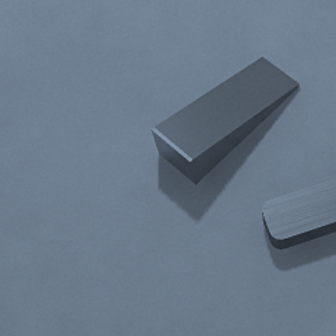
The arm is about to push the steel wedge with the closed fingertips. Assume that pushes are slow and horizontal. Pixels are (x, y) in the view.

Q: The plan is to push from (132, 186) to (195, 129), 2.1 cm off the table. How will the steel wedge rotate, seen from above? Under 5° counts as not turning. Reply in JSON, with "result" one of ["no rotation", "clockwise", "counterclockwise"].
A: {"result": "no rotation"}
